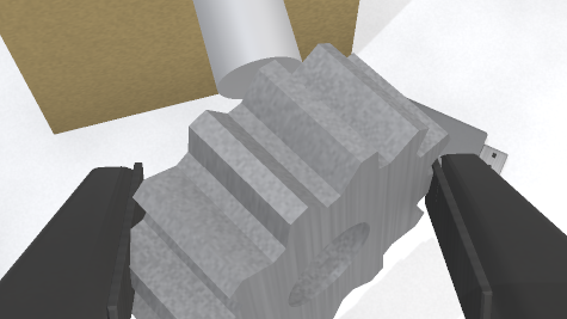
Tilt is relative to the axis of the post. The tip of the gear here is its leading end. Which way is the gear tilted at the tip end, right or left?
Left
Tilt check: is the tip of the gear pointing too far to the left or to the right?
left
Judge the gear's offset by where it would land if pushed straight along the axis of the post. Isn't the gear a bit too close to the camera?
Yes
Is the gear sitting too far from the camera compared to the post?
No
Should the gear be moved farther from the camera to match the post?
Yes
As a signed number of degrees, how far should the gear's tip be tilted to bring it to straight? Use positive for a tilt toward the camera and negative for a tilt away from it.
+6°
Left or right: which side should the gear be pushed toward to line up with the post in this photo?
right
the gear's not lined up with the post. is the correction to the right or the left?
to the right
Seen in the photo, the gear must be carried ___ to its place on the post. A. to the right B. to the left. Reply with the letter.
A
